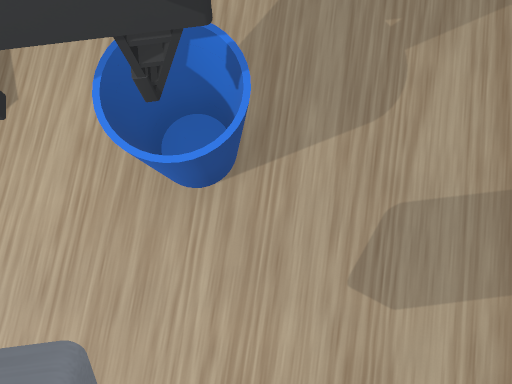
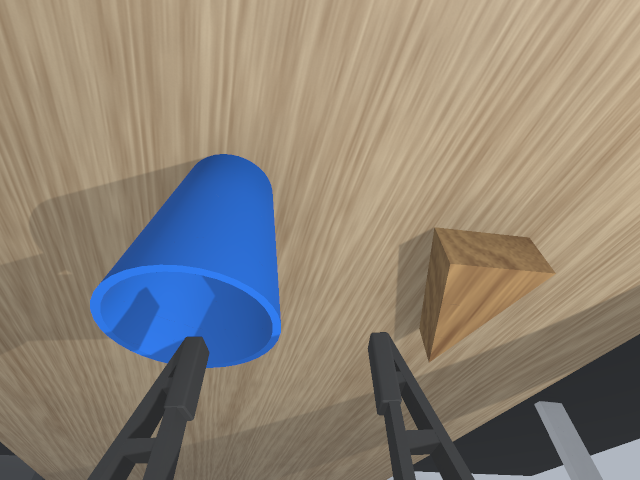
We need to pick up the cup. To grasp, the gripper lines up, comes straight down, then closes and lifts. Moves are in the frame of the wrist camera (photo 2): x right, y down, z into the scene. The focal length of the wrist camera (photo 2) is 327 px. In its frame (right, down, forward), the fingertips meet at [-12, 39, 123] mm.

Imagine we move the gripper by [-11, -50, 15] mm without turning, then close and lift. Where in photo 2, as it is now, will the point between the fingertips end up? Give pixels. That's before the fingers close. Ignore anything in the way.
[266, 213]

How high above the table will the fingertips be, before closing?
63 mm

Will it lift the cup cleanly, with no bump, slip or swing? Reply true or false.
false

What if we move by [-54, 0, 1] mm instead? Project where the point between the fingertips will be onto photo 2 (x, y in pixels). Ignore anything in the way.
[146, 341]

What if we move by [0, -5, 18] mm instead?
[292, 317]
